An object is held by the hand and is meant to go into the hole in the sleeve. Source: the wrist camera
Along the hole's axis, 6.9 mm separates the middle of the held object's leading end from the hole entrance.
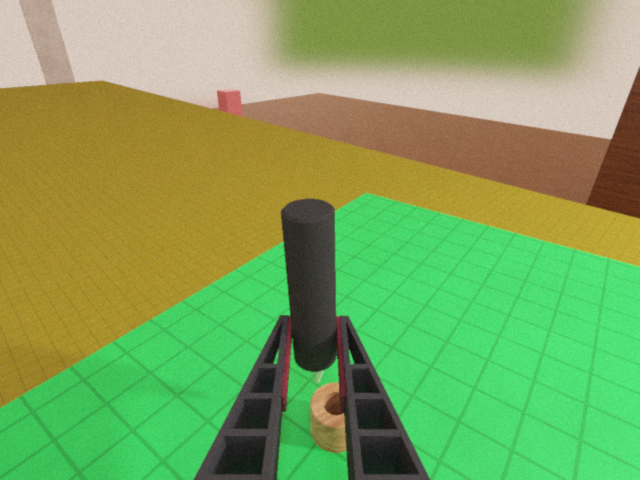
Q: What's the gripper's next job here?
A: Swing the object's rear end 2° to the right, pivoting on its bottom. Shift the object 9 mm to the right and 5 mm nearer to the camera. Then guide it straight in.
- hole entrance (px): (336, 403)
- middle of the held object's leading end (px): (316, 381)
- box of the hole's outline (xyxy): [323, 392, 349, 415]
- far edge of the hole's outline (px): (336, 392)
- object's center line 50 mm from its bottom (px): (311, 289)
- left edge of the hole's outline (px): (322, 402)
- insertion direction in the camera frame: [-0.01, 0.87, 0.50]
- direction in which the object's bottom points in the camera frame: [0.03, 0.87, 0.50]
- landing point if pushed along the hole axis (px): (316, 392)
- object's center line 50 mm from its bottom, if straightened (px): (316, 288)
